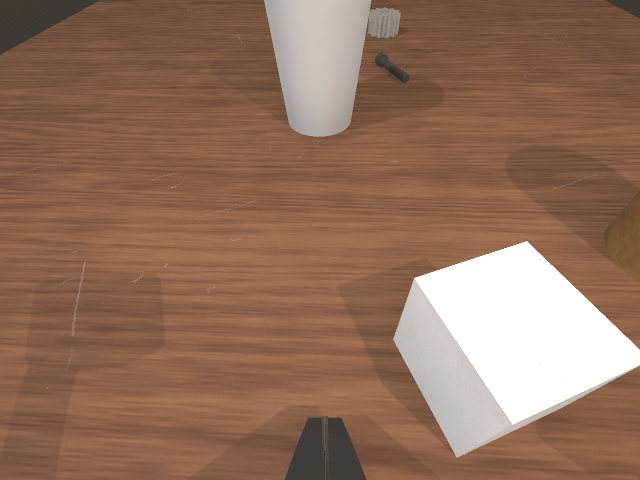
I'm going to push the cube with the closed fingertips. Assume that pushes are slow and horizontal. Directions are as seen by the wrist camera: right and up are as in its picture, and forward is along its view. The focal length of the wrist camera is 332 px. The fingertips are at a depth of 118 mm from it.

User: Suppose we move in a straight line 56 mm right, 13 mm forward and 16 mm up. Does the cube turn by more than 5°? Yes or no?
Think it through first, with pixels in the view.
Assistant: The push goes from (324, 424) to (466, 366).
In the view, it goes mostly right.
The center of mass is at (492, 347). Projected to the push's height, it's at (481, 359).
The push's line passes through the center of mass.
Pushing right, through the center of mass, slides it with almost no turn.
Answer: No

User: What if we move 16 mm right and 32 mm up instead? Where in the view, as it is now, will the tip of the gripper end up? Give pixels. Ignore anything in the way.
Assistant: (370, 335)

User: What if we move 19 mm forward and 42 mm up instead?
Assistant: (324, 298)

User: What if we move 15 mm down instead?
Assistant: (325, 467)
